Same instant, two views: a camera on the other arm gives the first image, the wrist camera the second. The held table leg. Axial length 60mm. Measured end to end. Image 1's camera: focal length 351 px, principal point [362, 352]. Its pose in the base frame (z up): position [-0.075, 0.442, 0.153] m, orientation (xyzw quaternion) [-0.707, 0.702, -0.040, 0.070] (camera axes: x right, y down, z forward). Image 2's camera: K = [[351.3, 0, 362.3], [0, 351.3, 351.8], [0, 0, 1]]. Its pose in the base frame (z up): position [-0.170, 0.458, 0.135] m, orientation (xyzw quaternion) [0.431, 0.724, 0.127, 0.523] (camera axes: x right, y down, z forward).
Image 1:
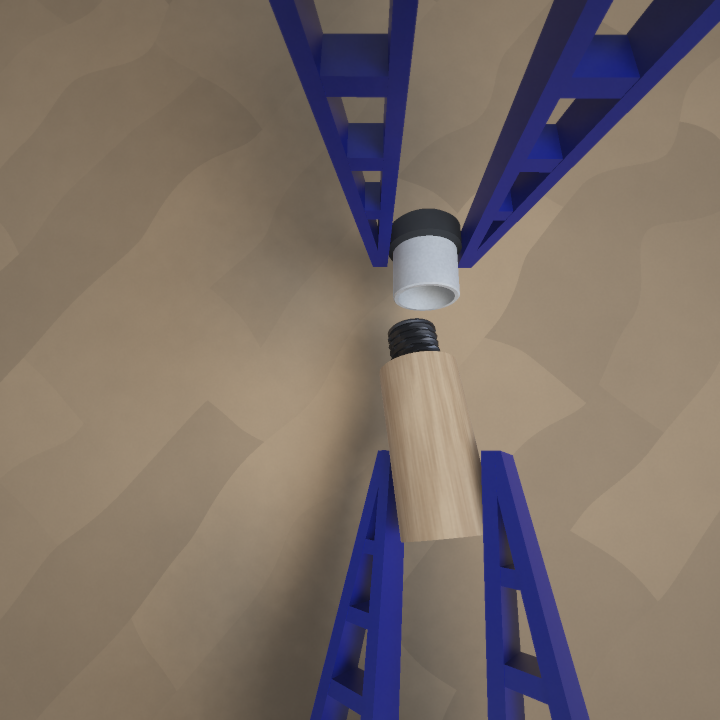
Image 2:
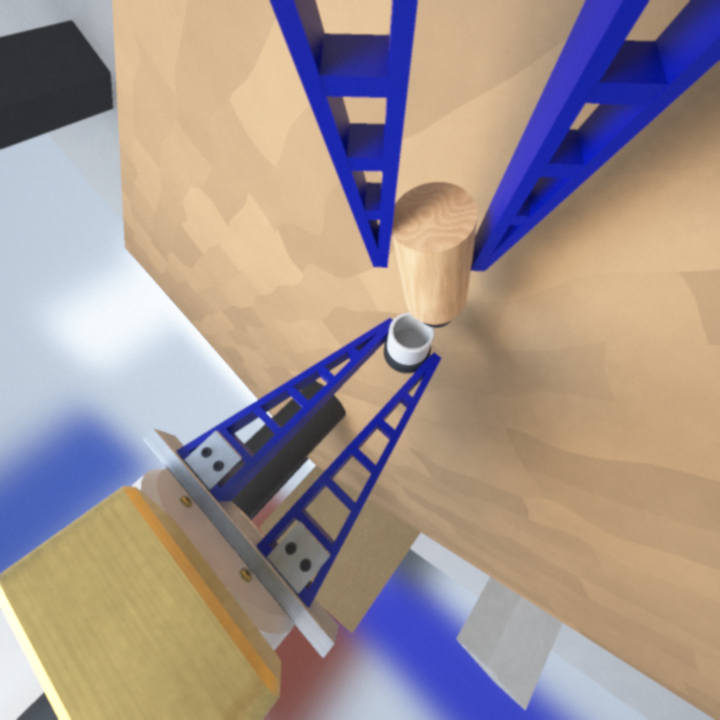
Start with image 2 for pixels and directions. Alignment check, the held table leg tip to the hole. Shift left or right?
Left

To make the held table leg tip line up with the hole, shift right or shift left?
Left

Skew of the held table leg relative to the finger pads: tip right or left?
Right

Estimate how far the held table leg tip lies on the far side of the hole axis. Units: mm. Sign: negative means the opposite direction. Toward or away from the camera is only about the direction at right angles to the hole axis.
9

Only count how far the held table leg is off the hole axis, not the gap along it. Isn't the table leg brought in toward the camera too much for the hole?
No

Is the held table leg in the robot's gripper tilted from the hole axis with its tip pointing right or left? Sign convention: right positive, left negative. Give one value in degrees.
10

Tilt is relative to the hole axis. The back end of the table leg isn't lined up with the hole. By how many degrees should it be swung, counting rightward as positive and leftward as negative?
+10°

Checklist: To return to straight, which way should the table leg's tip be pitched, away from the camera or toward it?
The tip should be pitched 8° toward the camera.

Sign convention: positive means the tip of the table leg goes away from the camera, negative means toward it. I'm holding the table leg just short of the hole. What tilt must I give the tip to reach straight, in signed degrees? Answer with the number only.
-8
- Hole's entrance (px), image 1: [426, 298]
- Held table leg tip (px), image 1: [410, 330]
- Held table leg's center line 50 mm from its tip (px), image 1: [440, 493]
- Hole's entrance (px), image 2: [411, 331]
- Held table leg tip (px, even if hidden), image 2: [436, 312]
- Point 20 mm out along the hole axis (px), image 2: [418, 307]
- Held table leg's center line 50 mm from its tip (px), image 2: [433, 239]
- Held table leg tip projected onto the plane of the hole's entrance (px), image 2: [433, 319]
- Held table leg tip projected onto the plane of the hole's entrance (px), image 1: [410, 312]
